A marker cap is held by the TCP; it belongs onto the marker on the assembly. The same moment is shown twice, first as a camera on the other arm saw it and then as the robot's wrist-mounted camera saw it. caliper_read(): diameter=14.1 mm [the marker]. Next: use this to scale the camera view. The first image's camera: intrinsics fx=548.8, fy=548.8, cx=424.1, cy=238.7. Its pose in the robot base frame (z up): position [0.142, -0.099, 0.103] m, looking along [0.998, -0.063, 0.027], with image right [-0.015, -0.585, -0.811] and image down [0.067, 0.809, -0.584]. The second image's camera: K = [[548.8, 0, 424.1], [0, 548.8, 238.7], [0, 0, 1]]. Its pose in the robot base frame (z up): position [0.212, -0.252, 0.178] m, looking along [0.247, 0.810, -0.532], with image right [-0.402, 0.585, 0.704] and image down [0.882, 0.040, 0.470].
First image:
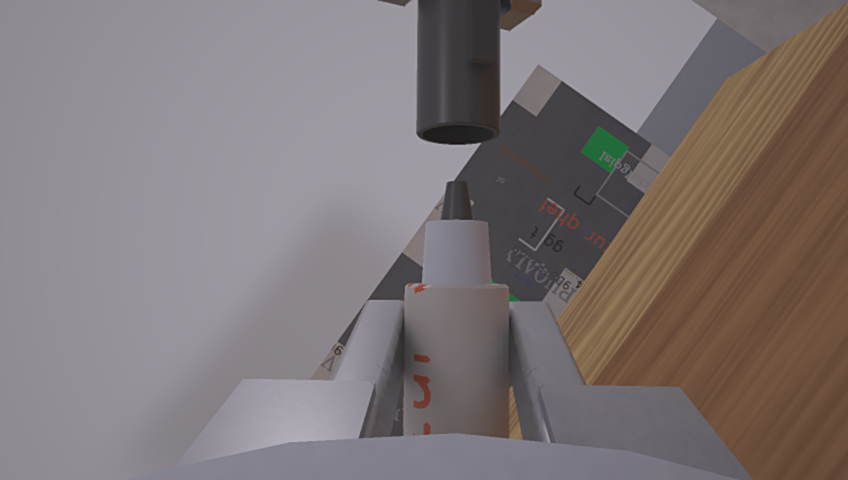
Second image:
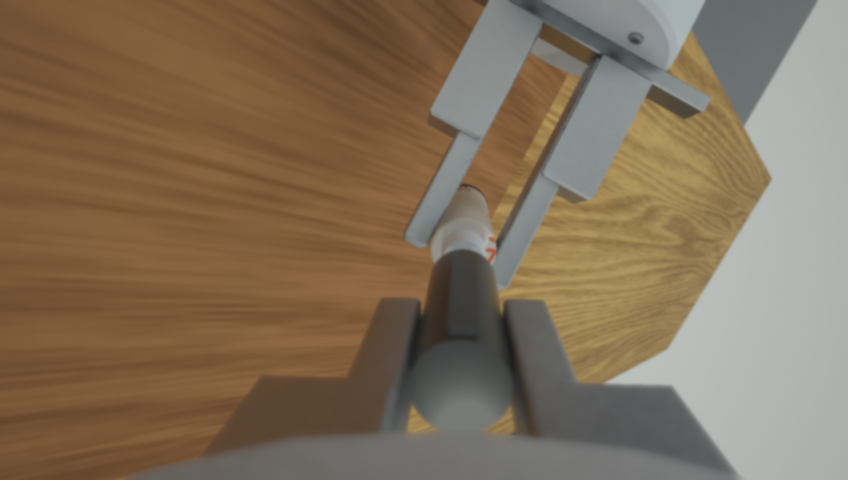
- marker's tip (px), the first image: (456, 182)
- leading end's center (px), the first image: (458, 135)
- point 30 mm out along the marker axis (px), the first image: (457, 40)
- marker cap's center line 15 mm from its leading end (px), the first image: (458, 64)
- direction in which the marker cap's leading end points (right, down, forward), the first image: [-0.01, 1.00, -0.07]
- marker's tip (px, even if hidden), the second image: (463, 269)
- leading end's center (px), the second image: (462, 280)
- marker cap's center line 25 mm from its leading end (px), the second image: (462, 316)
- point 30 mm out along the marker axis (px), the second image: (463, 308)
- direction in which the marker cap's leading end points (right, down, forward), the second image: [0.07, -0.24, 0.97]
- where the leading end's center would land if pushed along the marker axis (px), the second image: (462, 269)
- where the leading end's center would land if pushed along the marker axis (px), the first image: (457, 182)
